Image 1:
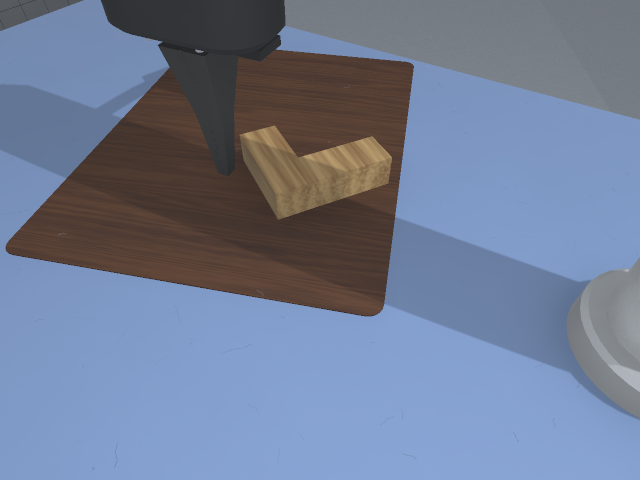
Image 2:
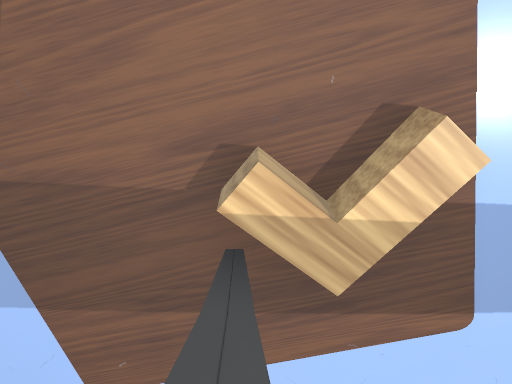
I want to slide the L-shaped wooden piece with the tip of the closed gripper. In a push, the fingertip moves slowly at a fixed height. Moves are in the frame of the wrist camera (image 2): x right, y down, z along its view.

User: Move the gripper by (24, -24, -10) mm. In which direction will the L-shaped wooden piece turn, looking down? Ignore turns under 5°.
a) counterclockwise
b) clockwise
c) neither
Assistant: b

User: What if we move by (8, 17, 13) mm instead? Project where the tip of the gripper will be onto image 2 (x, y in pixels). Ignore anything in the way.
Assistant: (250, 281)

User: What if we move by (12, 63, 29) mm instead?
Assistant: (257, 350)
